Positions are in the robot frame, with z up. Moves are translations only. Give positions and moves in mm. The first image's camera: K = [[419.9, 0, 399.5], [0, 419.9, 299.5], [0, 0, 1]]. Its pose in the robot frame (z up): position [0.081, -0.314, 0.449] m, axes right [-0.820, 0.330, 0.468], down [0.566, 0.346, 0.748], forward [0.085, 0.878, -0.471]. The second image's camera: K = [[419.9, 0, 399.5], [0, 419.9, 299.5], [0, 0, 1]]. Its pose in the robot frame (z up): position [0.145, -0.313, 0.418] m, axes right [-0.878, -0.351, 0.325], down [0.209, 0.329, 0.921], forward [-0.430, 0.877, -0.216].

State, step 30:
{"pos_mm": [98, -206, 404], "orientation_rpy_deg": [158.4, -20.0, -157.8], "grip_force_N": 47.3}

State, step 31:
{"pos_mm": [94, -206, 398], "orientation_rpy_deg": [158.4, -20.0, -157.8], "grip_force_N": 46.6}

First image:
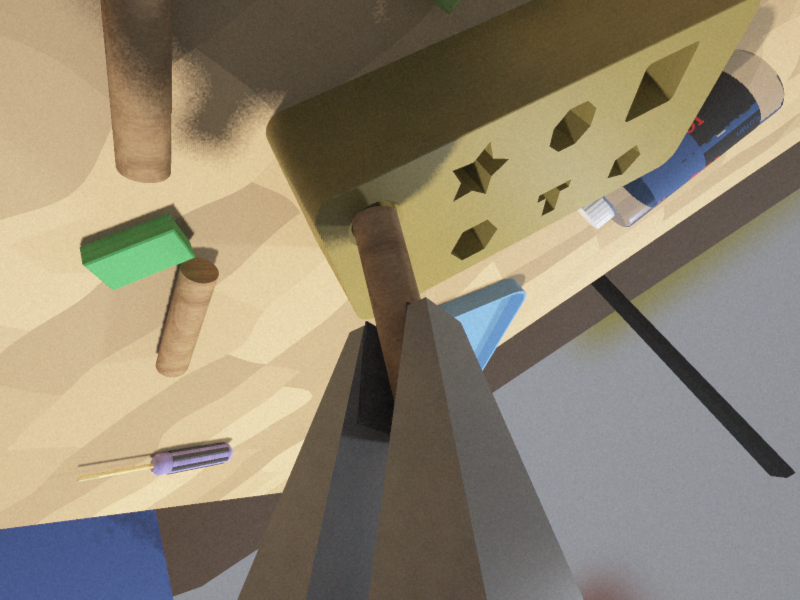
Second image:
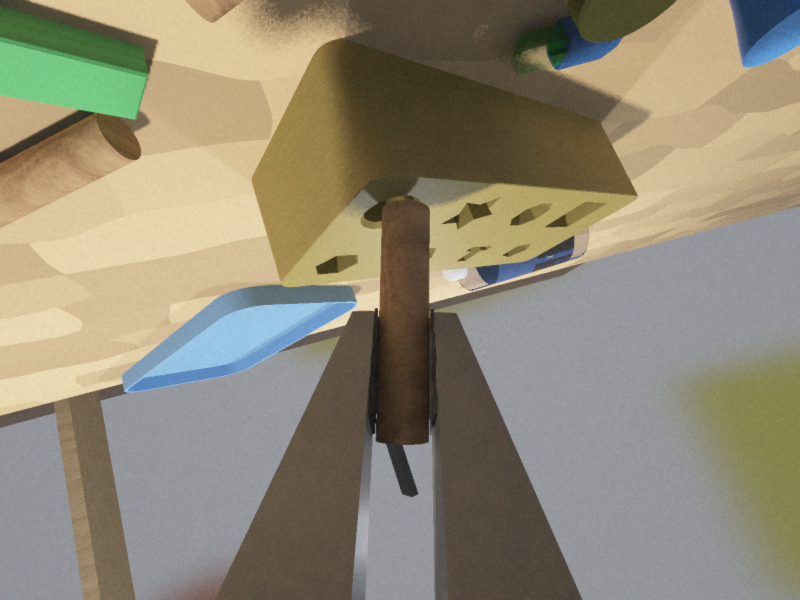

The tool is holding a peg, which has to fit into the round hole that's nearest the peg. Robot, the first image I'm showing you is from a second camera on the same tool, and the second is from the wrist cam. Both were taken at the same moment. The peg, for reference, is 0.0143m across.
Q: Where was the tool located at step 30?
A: [98, -206, 404]
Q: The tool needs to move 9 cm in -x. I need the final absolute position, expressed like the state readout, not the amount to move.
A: [4, -206, 398]
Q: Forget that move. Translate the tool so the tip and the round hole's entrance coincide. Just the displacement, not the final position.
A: [1, 8, -4]
